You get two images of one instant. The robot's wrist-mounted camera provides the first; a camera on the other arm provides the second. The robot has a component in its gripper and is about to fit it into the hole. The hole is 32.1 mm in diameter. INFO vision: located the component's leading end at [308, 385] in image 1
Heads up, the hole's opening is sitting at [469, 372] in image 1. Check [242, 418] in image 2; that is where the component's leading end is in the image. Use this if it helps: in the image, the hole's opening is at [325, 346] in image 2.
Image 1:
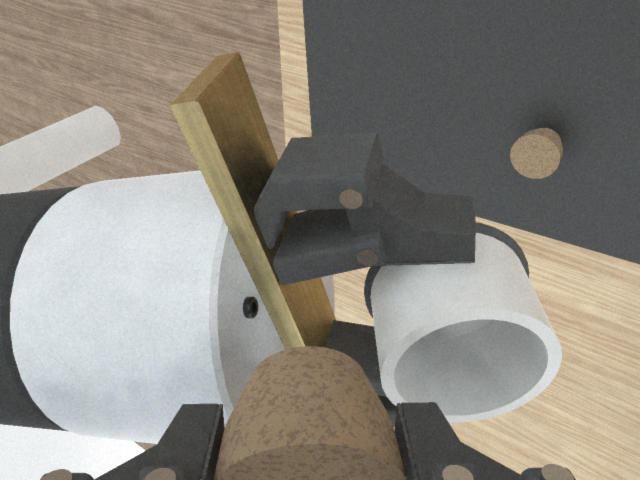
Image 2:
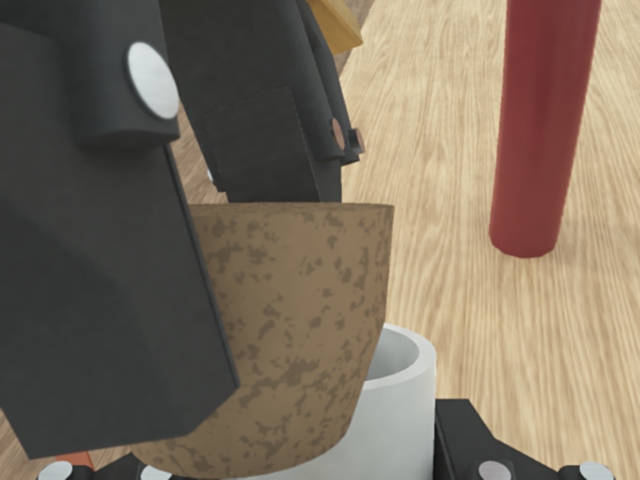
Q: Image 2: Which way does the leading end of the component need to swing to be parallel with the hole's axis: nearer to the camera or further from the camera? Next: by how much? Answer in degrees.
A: further, 2 degrees
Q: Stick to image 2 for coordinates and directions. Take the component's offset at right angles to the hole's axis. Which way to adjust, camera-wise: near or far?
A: Far.
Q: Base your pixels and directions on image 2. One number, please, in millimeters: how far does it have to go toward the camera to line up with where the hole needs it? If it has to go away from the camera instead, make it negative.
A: -32 mm
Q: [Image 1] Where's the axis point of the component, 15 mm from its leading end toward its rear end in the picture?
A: [309, 453]
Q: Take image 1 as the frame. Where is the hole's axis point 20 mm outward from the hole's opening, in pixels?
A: [496, 462]
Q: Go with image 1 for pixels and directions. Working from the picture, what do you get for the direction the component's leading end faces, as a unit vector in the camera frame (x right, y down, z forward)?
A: [-0.04, -0.61, 0.79]
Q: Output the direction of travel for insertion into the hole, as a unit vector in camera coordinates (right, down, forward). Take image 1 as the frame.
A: [-0.02, -0.63, 0.78]
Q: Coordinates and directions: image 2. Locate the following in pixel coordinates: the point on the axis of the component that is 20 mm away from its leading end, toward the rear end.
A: [236, 238]
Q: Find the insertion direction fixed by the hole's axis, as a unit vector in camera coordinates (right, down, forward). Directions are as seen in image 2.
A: [0.00, 0.99, 0.14]
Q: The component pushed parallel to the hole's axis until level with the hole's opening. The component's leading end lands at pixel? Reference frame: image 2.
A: [243, 445]
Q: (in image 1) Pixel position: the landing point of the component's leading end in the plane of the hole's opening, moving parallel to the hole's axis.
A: [308, 373]
